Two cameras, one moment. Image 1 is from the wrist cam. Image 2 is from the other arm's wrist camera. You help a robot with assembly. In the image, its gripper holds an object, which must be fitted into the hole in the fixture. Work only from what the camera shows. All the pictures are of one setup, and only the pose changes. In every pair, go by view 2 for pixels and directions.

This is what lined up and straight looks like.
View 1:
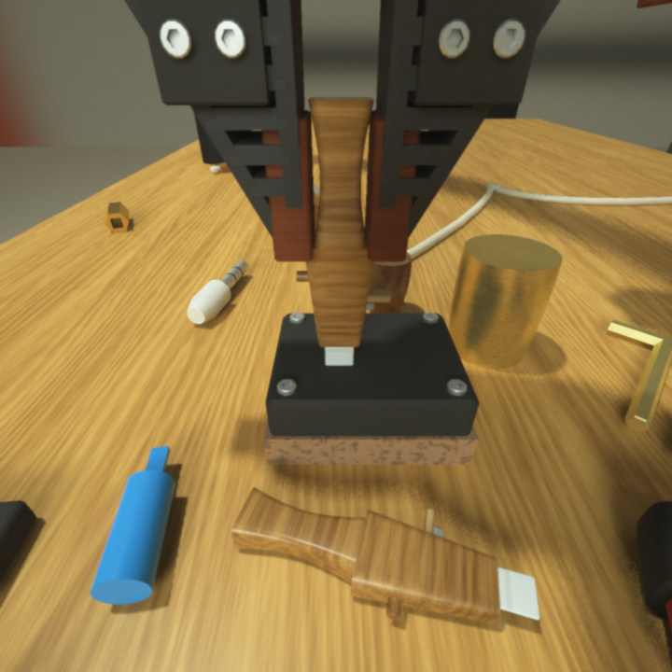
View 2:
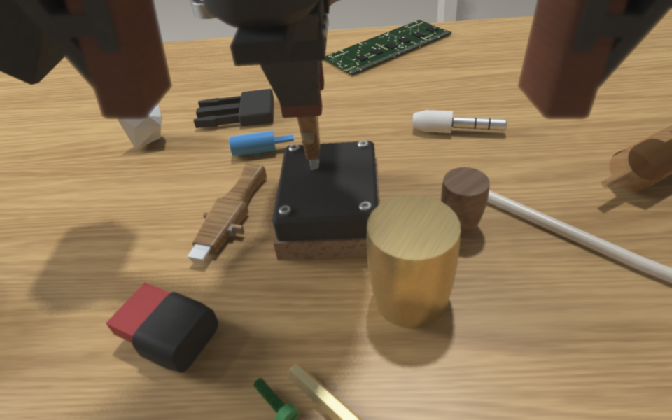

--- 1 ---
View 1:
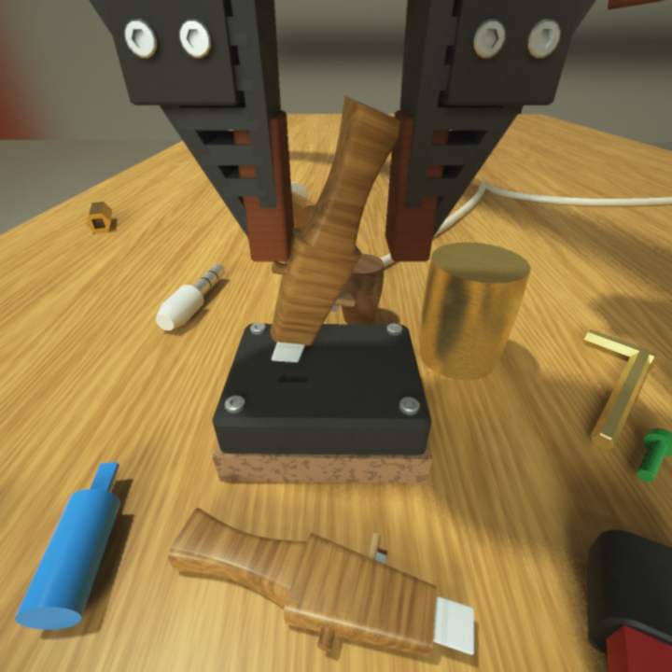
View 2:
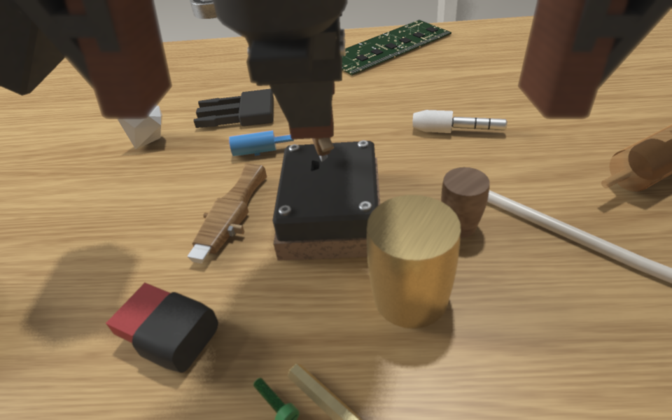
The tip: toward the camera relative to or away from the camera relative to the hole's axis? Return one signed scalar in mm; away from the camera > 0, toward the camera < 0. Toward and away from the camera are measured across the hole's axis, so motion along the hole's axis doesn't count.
2.3

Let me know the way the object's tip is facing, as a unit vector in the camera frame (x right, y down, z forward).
[0.04, 0.44, 0.89]

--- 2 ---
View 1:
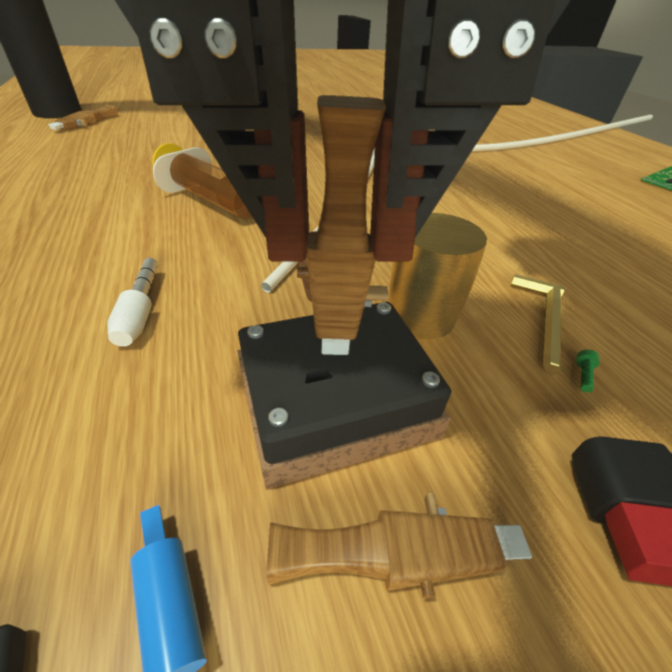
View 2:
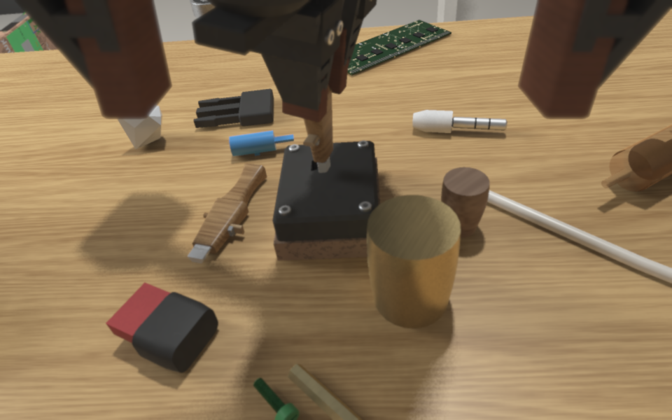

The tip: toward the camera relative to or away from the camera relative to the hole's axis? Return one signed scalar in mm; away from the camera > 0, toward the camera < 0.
-7.6

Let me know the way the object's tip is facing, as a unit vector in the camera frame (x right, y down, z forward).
[0.08, 0.73, 0.68]
